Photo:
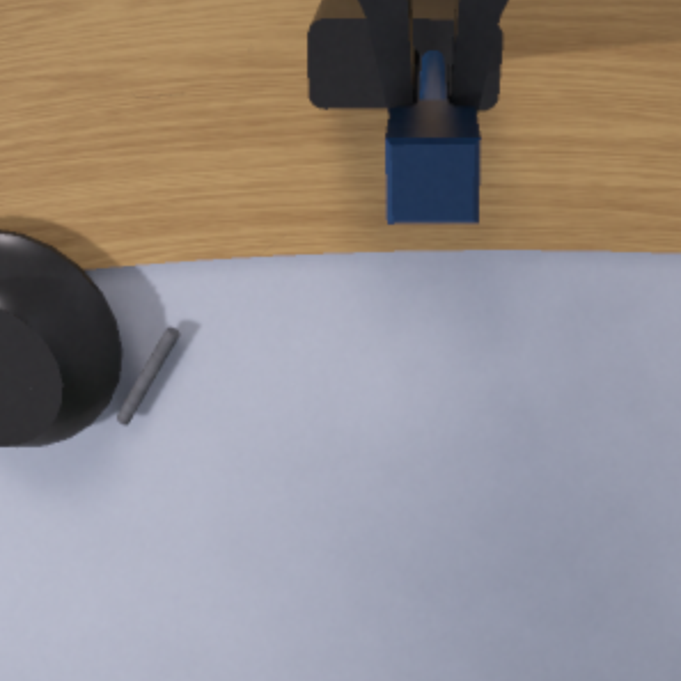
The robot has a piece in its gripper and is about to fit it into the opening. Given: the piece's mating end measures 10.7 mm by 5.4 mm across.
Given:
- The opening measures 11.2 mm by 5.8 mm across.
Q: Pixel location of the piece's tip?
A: (432,70)
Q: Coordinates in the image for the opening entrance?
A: (407,68)
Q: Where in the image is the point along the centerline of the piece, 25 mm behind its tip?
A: (432,93)
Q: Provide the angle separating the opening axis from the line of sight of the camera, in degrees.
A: 14.2
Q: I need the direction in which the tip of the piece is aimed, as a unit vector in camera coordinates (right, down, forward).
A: [-0.03, -0.66, 0.75]
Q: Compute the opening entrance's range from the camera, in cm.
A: 24.1 cm
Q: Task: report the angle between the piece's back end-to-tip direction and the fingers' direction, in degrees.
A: 40.5
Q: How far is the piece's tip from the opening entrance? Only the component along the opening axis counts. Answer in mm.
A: Can't tell exactly when looking along the axis: about 0 to 16 mm. A side view would settle it.
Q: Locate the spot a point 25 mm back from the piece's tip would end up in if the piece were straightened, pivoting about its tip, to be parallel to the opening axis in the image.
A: (437,97)
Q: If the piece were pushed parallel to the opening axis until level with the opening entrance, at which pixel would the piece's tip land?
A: (431,62)
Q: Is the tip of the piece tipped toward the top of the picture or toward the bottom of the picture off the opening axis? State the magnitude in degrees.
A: 2.3° down
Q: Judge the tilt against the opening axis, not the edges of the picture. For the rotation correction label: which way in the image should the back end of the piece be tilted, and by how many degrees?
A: Right, 2.1°
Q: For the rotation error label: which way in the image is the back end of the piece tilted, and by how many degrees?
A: Left, 2.1°
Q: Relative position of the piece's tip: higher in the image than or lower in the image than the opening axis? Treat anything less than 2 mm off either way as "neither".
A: neither
